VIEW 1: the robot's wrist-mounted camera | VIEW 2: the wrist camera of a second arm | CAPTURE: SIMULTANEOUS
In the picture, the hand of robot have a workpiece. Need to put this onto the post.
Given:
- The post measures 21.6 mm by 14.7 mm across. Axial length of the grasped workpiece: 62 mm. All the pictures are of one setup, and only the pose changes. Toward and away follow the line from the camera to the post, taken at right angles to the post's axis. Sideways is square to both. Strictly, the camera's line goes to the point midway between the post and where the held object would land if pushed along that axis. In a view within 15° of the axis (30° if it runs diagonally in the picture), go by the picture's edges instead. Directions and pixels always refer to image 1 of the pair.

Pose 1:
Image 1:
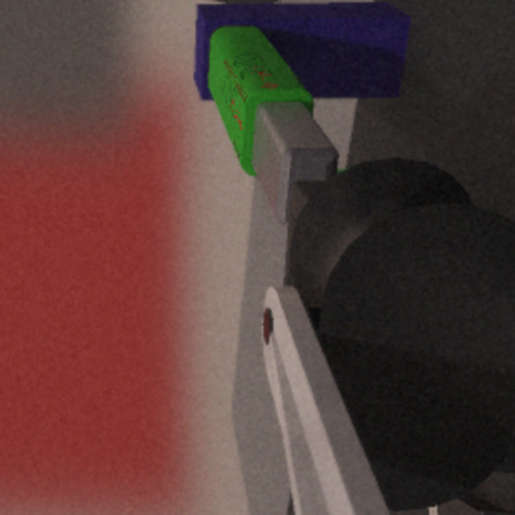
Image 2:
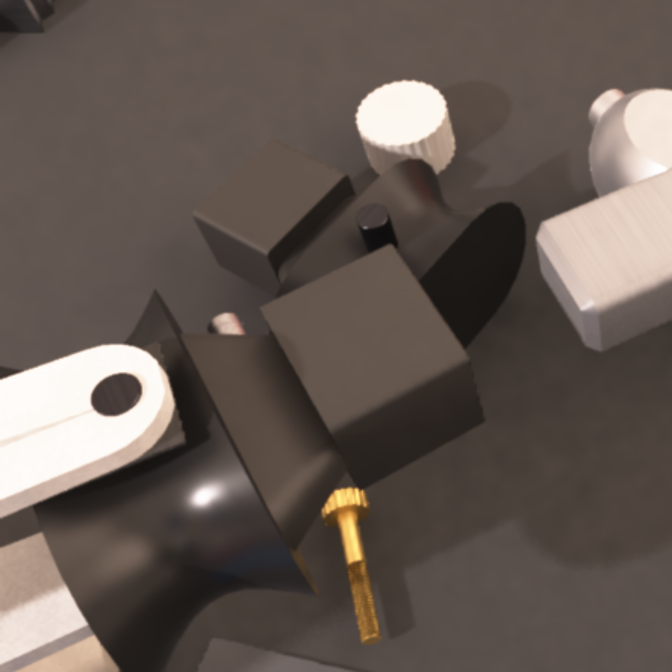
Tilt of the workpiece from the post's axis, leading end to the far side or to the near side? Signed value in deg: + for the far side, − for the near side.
+5

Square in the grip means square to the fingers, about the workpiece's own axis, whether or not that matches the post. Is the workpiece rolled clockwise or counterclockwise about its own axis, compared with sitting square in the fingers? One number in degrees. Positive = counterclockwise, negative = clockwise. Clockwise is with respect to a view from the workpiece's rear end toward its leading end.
0

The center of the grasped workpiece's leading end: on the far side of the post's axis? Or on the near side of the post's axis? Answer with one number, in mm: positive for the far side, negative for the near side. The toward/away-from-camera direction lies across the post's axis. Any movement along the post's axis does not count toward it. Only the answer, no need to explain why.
+3

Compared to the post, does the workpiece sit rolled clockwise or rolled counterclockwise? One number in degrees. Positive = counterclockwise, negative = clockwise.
0
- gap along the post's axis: 21 mm

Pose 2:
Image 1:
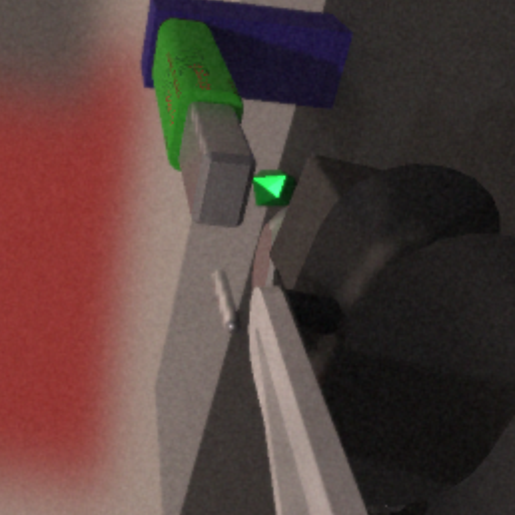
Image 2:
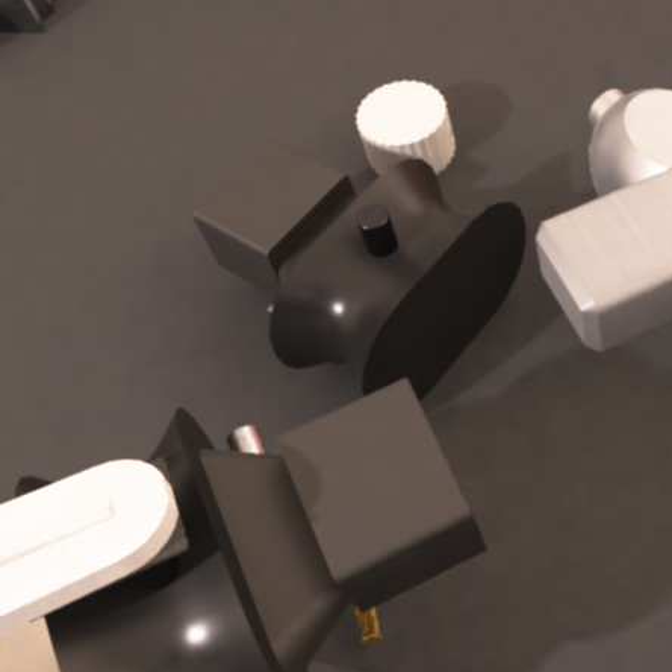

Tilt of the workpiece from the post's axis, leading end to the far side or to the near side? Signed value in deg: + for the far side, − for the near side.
-1

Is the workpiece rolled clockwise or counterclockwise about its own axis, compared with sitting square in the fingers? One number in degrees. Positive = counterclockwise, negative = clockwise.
-15

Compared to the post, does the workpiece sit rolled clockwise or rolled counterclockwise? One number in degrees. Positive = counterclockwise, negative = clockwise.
-7
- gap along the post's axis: 28 mm

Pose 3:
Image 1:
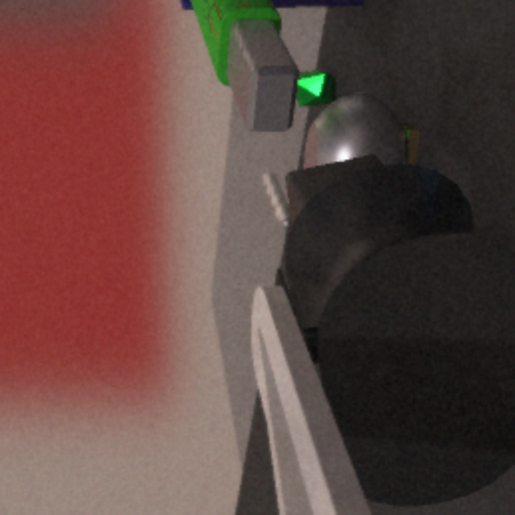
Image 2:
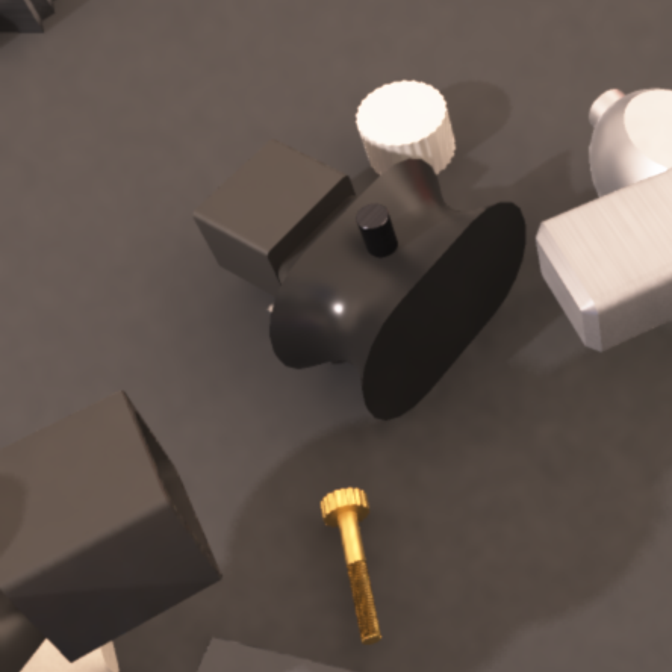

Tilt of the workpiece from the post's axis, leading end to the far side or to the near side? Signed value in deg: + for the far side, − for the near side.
+5

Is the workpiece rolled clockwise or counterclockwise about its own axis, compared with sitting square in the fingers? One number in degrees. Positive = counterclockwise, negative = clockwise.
+12

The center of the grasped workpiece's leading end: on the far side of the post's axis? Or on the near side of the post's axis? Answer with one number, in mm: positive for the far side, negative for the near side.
-2

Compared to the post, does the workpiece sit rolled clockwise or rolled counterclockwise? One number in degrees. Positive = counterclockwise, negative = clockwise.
+12
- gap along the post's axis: 68 mm

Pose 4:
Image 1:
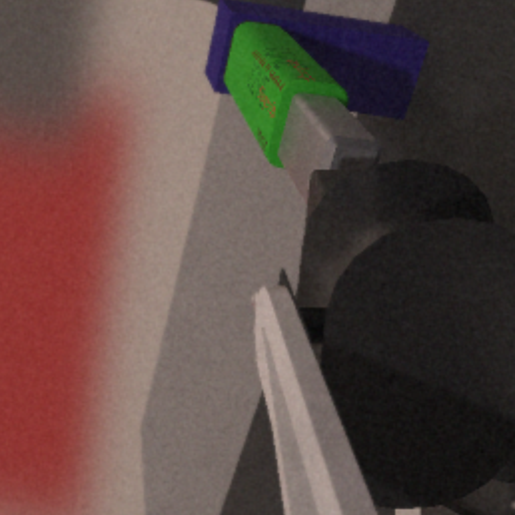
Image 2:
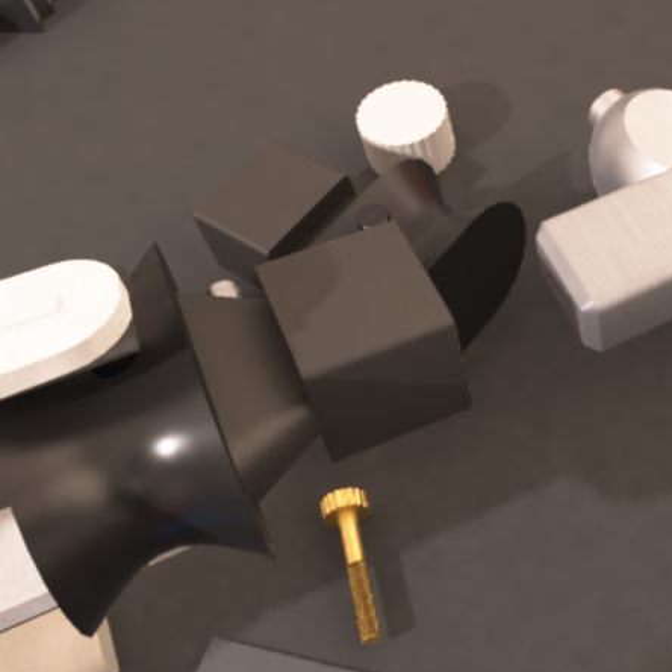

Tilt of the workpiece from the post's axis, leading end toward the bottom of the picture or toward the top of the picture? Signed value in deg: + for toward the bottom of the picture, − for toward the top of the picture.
0

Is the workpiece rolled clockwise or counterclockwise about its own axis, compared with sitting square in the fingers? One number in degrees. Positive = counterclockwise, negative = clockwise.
0

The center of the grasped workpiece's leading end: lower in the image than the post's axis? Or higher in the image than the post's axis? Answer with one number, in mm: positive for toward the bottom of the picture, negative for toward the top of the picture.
+3

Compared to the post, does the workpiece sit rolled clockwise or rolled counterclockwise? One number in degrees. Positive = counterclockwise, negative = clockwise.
+9
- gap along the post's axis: 21 mm

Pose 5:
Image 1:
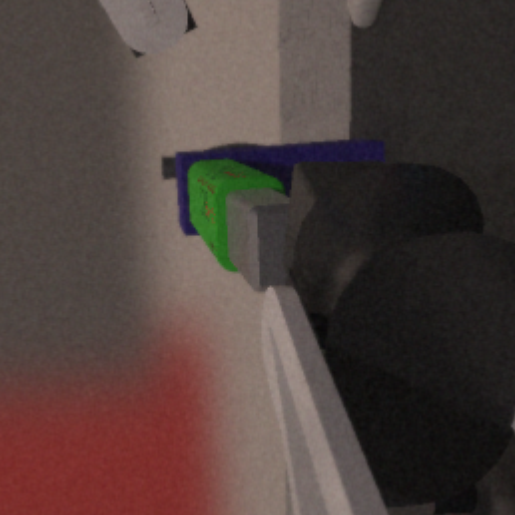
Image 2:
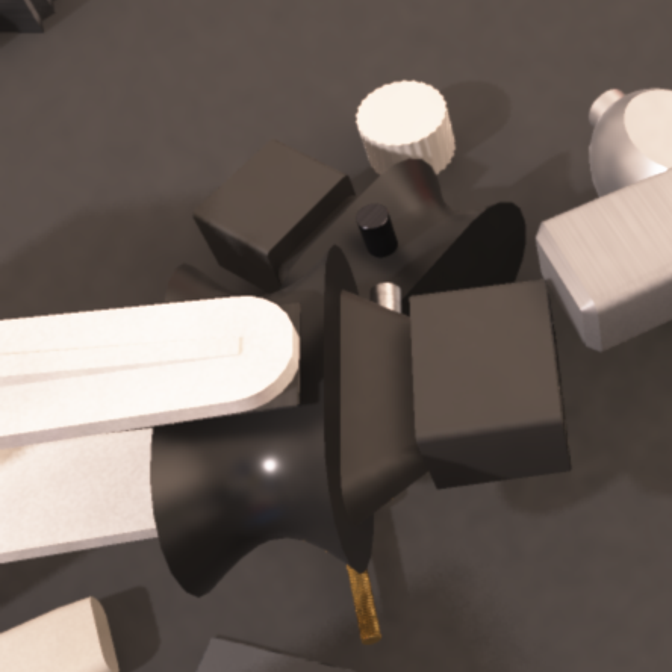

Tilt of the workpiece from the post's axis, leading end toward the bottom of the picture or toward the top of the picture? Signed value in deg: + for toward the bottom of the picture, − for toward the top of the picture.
-20

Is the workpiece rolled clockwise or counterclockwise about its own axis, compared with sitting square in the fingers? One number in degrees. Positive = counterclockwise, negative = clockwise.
0

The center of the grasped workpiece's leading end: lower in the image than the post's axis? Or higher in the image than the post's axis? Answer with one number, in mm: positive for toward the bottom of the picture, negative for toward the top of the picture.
-9

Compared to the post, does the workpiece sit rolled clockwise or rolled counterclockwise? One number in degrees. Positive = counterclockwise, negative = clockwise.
-4
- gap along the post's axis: 5 mm

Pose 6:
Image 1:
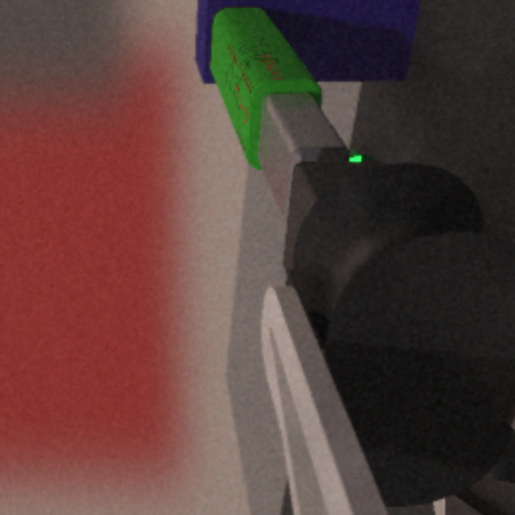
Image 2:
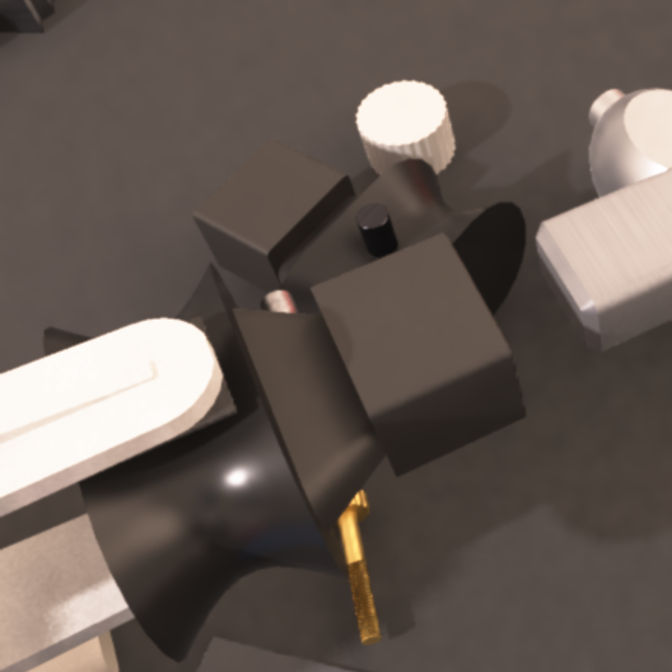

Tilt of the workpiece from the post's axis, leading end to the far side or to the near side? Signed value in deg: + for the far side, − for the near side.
0

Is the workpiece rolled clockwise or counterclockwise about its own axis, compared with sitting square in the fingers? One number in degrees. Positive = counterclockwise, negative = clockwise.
0

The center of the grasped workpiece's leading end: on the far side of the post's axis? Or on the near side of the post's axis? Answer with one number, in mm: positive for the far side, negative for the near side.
0

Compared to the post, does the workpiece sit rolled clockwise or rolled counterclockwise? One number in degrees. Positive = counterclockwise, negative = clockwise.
0
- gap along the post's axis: 14 mm
